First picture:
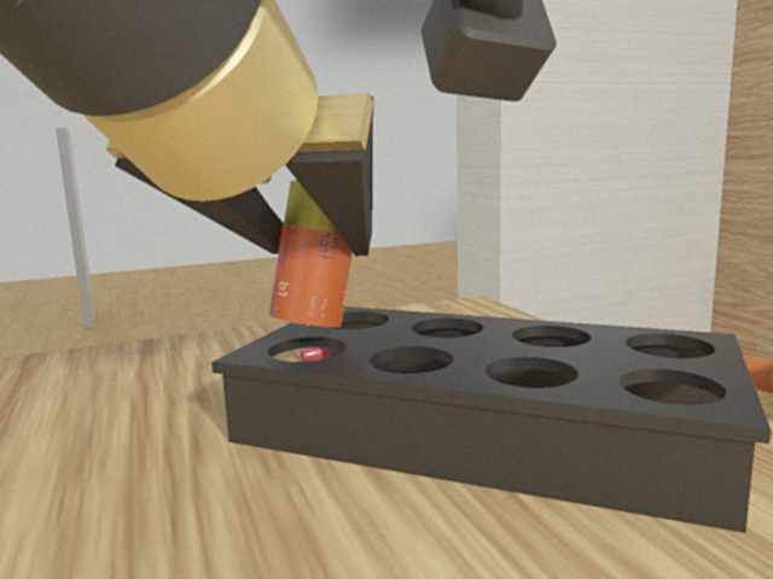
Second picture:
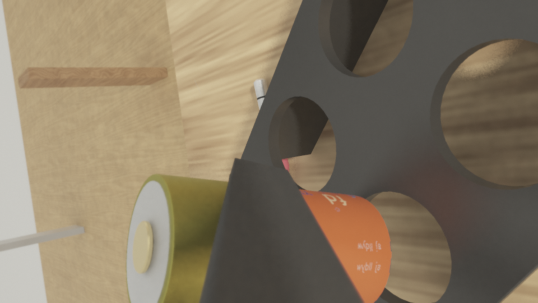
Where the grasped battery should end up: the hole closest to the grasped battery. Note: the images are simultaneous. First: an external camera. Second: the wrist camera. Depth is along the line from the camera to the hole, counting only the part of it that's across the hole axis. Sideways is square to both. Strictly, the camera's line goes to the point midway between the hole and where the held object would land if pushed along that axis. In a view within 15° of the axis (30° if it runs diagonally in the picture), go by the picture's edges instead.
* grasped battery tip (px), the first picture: (304, 321)
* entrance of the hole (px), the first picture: (307, 348)
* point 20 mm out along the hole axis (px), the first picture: (304, 304)
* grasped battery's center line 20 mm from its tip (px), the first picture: (312, 277)
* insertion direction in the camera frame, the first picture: [0.03, 0.98, 0.22]
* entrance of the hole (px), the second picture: (395, 250)
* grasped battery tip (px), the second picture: (349, 251)
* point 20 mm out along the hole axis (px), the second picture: (350, 269)
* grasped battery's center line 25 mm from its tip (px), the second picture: (279, 249)
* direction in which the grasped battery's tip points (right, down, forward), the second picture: [0.84, 0.13, 0.52]
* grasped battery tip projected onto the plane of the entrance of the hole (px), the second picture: (371, 242)
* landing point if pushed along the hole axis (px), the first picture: (306, 342)

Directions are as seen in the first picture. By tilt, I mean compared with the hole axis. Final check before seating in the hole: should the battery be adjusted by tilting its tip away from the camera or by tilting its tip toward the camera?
It should be adjusted by tilting its tip 9.5° away from the camera.

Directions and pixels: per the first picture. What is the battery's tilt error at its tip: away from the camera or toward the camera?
The tip is off by 9.5° toward the camera.

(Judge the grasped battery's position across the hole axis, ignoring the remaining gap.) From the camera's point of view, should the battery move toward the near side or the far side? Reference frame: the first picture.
Toward the near side.

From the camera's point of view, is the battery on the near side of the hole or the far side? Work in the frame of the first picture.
The far side.

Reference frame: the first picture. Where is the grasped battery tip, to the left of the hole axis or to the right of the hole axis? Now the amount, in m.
0.0005 m left
